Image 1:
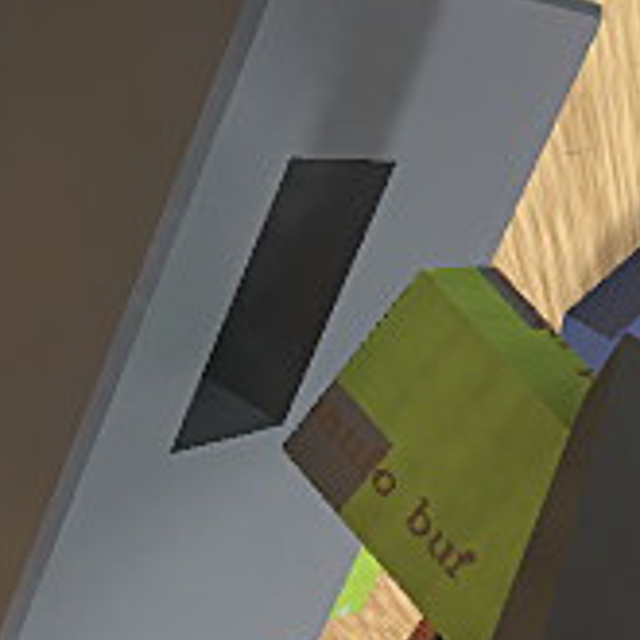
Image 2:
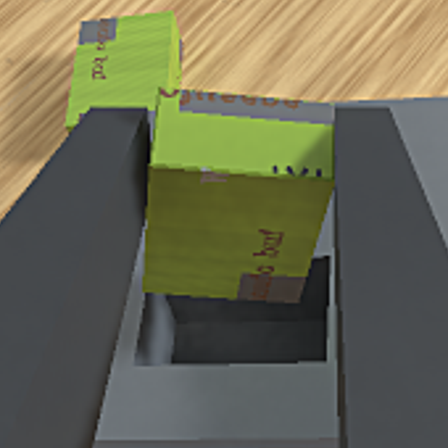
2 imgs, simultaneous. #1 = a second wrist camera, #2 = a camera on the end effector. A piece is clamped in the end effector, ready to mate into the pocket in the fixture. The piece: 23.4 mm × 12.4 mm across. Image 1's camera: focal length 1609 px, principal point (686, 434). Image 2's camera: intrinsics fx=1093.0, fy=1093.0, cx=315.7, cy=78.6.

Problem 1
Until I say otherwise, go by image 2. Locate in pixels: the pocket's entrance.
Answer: (234, 309)
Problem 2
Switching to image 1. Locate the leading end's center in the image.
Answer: (387, 353)
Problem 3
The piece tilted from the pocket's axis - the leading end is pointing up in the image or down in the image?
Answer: Up
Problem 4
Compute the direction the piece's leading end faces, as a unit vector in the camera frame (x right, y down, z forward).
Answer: [-0.66, -0.72, 0.20]
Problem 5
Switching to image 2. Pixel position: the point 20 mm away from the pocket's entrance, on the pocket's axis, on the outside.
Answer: (210, 237)
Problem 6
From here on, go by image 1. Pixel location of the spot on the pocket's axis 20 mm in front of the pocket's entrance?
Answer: (458, 408)
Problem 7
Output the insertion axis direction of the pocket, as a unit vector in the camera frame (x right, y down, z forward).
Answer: [-0.84, -0.50, 0.20]
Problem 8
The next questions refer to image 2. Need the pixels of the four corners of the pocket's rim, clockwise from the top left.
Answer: (151, 261), (330, 256), (326, 362), (132, 366)
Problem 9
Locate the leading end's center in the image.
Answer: (222, 262)
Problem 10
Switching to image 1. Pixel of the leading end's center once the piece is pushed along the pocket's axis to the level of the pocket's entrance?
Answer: (299, 299)
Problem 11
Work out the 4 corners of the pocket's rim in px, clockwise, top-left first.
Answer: (290, 157), (397, 160), (283, 425), (168, 454)
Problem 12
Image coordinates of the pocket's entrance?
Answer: (286, 303)
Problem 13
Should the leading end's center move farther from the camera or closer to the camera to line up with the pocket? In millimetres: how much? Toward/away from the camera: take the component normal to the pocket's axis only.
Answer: Closer, 1.8 mm
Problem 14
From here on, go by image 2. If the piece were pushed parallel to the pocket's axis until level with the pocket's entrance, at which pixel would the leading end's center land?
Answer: (234, 298)
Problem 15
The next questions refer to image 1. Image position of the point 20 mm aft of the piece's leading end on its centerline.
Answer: (523, 508)
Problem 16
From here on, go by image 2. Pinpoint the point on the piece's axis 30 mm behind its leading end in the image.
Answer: (241, 153)
